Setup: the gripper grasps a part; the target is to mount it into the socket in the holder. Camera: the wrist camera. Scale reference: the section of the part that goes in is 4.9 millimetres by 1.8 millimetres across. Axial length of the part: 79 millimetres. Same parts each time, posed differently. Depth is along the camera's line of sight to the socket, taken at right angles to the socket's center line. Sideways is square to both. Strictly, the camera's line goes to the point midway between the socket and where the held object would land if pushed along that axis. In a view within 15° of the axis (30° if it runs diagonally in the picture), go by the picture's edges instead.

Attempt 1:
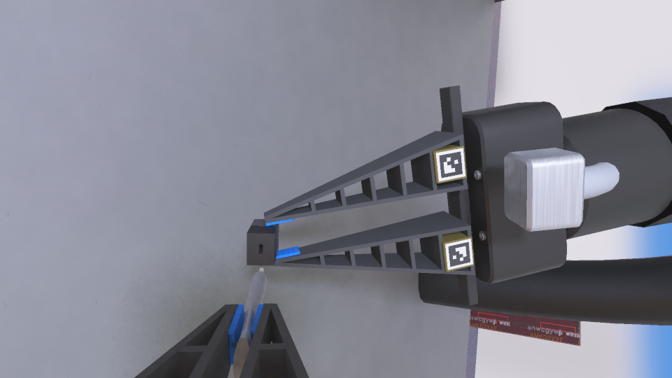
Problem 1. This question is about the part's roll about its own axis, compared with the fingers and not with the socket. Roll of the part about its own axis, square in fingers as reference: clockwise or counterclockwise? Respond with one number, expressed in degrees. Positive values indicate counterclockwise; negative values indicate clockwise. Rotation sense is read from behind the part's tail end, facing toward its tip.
-5.6

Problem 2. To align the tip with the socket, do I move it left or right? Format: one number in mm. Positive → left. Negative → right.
3.7

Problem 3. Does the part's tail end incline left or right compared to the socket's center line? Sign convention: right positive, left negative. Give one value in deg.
1.0

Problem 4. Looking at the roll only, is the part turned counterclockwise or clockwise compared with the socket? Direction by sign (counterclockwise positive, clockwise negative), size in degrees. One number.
-3.8

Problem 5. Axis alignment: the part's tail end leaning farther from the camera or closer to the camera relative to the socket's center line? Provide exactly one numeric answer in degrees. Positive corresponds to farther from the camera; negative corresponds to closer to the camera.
-9.1

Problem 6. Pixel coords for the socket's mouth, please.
(260, 249)

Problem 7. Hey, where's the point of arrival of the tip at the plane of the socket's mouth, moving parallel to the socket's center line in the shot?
(268, 249)

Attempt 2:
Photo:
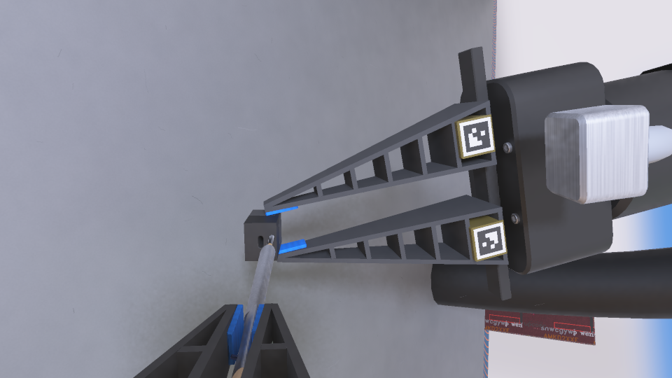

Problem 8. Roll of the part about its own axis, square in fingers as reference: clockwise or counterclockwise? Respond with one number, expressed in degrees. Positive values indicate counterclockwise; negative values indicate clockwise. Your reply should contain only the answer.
-20.1

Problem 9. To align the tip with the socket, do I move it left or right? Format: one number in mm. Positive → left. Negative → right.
3.6

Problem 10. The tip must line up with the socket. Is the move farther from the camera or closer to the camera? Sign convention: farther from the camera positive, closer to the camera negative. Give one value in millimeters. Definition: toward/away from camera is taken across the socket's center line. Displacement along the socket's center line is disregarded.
3.4

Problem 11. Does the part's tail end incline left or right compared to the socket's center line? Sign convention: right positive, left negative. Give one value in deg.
2.9

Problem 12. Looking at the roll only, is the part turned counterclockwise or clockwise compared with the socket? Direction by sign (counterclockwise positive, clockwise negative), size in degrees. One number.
-20.2

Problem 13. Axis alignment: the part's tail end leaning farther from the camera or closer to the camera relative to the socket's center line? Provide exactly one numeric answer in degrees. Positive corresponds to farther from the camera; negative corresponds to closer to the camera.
7.5

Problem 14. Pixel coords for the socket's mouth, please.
(260, 242)

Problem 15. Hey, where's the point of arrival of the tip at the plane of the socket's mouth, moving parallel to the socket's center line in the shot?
(271, 237)

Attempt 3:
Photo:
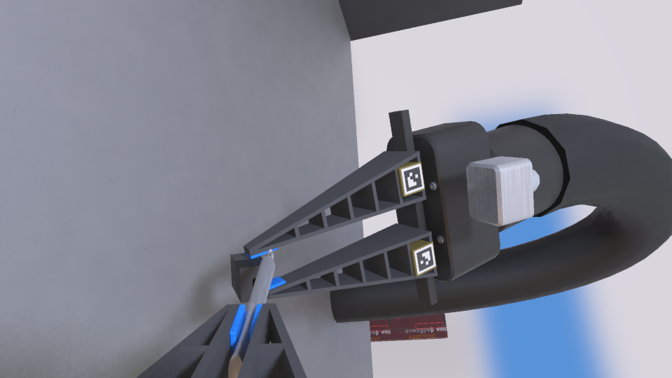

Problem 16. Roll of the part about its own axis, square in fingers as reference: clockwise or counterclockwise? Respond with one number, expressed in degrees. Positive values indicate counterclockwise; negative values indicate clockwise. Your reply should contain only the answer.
0.0

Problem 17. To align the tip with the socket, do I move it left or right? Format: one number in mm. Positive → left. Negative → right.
2.6

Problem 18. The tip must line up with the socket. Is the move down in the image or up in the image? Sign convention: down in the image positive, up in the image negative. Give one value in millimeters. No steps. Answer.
18.5

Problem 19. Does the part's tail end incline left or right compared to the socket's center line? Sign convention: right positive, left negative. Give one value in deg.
-20.1

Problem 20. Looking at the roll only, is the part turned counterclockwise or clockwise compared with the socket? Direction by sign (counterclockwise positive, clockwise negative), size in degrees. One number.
0.0

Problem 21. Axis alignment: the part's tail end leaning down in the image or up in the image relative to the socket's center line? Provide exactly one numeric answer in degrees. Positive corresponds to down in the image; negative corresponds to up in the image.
5.2

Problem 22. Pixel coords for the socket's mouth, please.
(255, 283)

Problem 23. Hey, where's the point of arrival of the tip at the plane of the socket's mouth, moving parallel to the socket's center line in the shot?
(259, 244)

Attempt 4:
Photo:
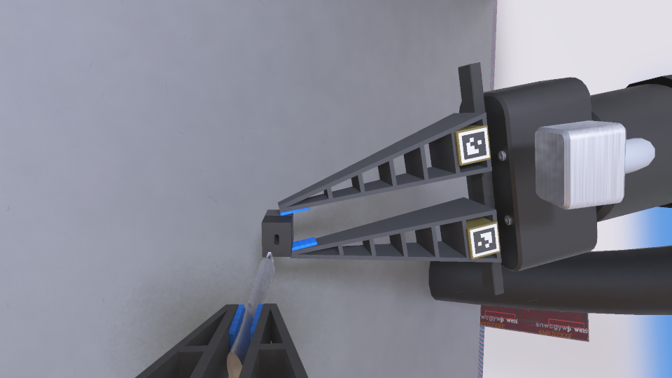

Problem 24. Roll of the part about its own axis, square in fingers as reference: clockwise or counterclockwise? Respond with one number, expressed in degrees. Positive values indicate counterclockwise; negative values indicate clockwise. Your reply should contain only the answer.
11.8

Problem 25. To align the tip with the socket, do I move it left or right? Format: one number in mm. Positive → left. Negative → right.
-0.5

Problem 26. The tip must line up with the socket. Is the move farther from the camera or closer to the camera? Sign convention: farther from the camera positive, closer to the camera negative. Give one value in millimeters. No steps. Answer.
-1.8

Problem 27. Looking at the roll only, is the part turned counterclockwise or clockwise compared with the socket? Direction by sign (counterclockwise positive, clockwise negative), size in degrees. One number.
12.4

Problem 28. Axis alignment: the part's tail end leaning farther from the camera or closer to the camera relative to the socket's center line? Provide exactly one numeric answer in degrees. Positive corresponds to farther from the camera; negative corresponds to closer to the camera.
-0.7

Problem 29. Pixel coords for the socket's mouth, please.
(276, 240)

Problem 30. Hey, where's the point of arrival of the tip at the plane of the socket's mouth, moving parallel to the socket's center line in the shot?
(274, 243)

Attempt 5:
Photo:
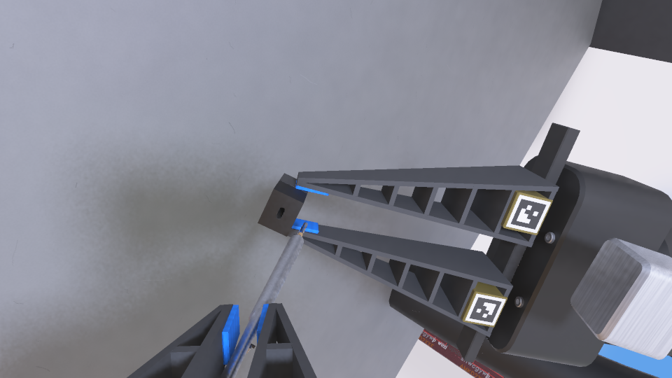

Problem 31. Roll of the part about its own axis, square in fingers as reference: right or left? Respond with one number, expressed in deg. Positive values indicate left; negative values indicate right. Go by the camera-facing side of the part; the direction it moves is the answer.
-28.9

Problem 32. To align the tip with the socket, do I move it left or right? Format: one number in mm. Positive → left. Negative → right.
11.0

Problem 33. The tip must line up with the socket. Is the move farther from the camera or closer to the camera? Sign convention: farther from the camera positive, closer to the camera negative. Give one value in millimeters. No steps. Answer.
-0.7

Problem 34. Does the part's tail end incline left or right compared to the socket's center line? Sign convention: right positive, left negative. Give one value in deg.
-4.3

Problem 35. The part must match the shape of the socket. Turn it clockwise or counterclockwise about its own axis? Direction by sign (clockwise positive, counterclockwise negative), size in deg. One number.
-4.5

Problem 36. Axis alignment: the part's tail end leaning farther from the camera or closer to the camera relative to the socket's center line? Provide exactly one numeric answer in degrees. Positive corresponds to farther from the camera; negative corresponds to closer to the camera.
10.3

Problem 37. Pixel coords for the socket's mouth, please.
(280, 213)

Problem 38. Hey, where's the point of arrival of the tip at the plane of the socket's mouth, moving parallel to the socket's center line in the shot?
(304, 224)

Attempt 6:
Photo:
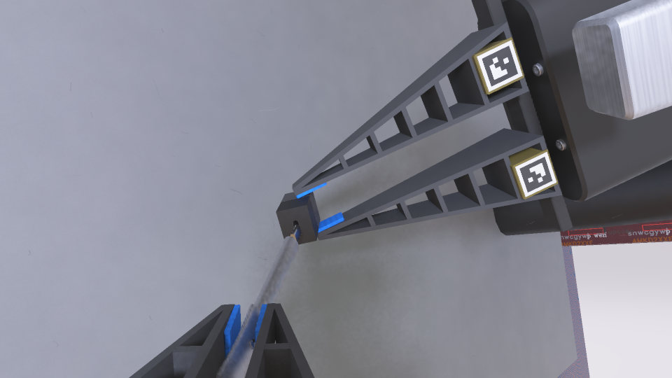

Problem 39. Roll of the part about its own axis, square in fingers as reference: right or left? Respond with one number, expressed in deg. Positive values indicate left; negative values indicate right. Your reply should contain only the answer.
16.3

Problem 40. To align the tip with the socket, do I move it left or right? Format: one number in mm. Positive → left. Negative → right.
1.2

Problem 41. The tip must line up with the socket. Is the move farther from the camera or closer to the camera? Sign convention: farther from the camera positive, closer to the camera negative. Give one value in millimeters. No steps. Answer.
1.5

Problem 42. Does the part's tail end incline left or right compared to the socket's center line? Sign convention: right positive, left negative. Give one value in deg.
-3.7

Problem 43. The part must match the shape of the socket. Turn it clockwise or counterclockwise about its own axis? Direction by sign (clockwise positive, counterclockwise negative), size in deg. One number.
1.1

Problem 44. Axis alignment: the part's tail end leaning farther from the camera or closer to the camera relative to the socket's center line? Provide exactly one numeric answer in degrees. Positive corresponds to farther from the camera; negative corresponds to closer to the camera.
8.1

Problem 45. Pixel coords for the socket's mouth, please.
(296, 226)

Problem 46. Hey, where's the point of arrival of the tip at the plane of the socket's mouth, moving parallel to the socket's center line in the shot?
(300, 224)

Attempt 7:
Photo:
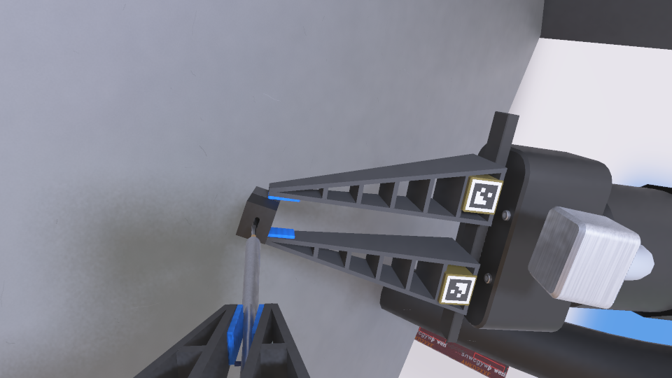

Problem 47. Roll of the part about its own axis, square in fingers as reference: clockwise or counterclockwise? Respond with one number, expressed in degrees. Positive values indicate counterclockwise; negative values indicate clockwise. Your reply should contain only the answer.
-5.1

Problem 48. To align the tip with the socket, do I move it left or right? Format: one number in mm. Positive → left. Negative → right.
0.5

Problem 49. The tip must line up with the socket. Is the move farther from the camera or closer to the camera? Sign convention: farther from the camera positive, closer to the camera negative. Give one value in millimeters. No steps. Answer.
1.5

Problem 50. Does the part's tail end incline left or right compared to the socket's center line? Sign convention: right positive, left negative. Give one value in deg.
10.2

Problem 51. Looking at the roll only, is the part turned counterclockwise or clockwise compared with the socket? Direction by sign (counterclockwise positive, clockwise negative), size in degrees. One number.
15.1

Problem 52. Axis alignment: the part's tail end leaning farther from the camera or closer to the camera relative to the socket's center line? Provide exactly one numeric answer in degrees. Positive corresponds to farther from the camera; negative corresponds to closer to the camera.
3.9

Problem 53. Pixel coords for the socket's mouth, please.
(255, 223)

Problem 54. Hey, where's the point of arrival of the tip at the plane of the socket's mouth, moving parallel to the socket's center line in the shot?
(258, 220)
